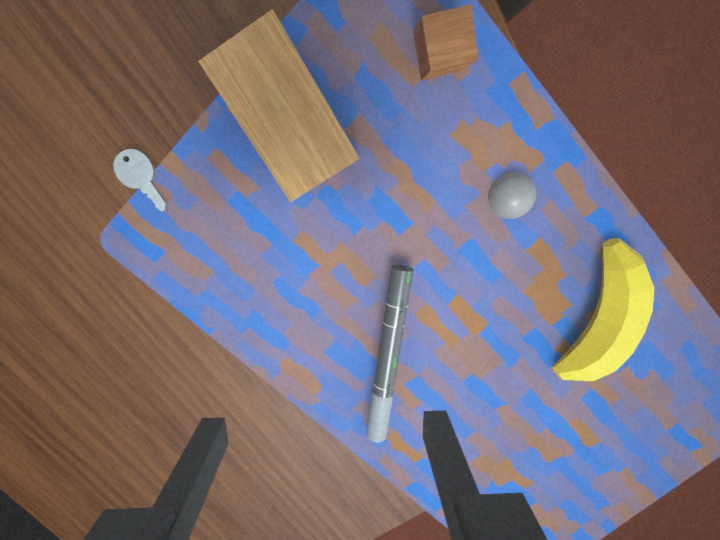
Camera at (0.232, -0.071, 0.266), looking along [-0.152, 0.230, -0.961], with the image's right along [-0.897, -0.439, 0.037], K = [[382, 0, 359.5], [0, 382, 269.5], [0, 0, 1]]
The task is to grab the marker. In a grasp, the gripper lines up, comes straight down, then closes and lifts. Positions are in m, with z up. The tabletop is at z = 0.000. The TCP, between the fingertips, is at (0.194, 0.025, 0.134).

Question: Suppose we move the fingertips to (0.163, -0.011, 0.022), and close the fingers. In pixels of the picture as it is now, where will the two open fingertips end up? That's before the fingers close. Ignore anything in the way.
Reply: (340, 291) and (457, 289)

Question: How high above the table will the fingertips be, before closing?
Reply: 0.022 m

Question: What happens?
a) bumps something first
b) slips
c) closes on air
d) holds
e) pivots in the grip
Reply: c
